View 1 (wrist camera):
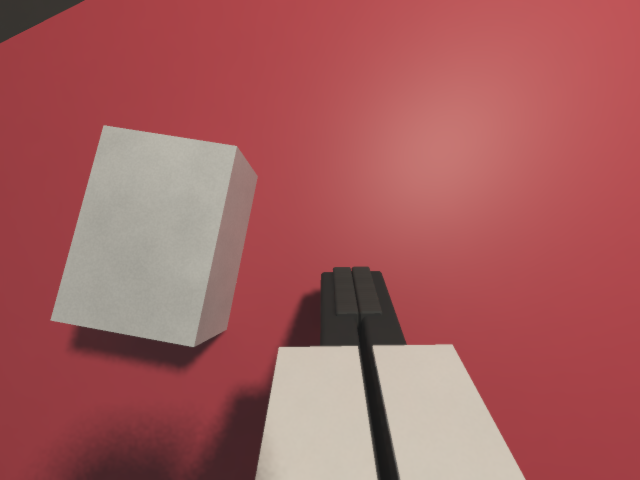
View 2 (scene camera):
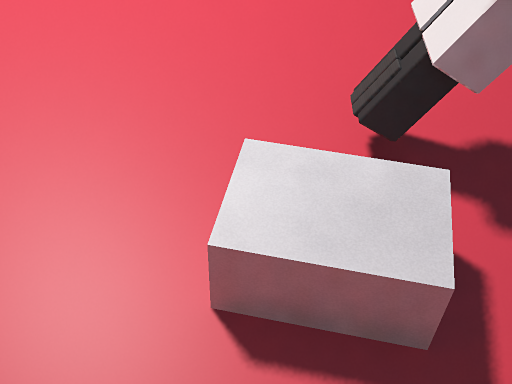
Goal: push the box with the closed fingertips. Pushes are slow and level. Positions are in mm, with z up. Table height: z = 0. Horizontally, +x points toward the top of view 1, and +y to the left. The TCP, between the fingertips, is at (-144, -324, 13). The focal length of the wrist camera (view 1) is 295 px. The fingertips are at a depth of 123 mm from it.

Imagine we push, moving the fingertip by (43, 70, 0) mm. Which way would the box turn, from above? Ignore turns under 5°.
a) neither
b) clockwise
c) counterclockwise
c
